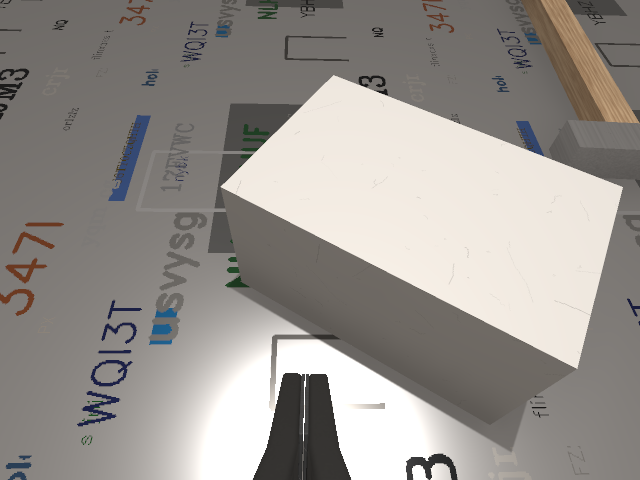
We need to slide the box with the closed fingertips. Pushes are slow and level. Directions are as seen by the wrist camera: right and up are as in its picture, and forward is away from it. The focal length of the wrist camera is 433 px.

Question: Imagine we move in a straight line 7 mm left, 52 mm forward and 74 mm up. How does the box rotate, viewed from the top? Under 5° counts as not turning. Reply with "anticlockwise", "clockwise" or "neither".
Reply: clockwise

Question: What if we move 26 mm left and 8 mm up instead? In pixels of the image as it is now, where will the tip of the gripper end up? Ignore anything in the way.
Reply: (222, 373)

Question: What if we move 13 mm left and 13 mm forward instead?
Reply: (269, 385)
